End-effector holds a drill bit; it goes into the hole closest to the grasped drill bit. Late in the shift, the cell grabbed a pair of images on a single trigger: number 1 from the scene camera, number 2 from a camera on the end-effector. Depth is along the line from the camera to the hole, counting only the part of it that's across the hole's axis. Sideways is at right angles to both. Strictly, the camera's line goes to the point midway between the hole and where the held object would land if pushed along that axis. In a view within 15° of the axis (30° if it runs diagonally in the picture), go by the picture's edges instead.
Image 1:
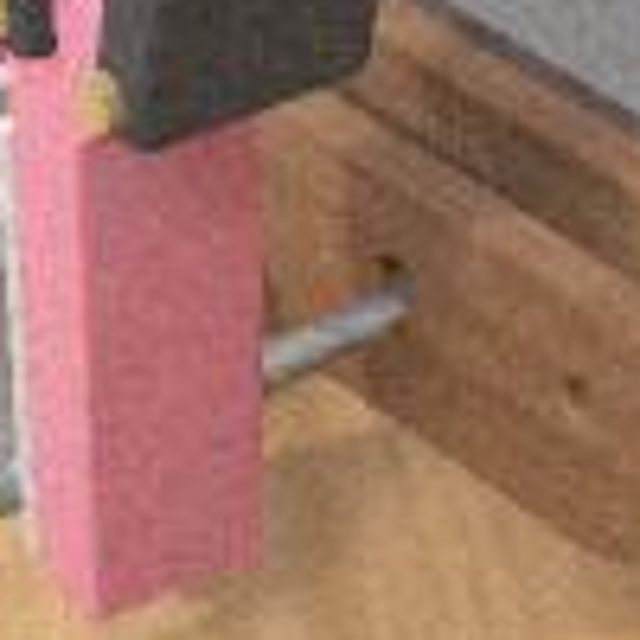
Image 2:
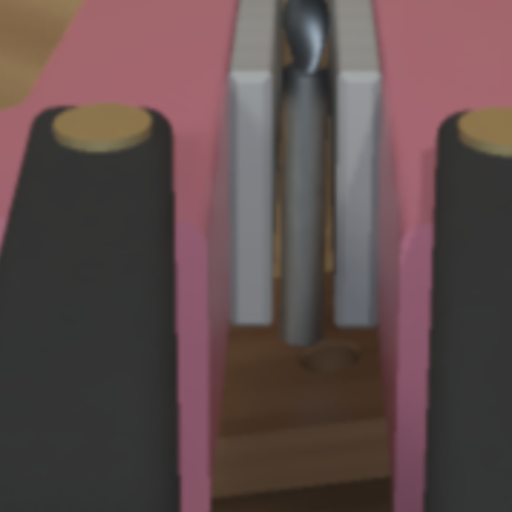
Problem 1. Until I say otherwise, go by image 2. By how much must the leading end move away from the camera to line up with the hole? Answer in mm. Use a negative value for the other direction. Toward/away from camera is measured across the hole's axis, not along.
0

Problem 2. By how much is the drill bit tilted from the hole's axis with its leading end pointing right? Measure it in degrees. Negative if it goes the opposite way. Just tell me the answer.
-9

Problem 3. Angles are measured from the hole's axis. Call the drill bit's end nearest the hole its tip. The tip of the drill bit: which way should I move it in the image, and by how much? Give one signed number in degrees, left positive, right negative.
-9°
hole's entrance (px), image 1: (397, 284)
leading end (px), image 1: (399, 307)
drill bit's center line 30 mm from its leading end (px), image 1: (94, 444)
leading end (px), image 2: (301, 338)
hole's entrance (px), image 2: (329, 355)
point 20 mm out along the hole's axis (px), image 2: (297, 137)
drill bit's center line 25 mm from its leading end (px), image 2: (305, 61)
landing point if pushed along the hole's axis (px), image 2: (304, 356)
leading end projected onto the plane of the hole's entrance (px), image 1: (414, 298)

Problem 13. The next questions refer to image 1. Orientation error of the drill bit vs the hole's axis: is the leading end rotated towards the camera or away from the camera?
towards

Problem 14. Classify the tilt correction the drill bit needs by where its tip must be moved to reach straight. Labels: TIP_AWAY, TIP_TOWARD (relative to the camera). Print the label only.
TIP_AWAY
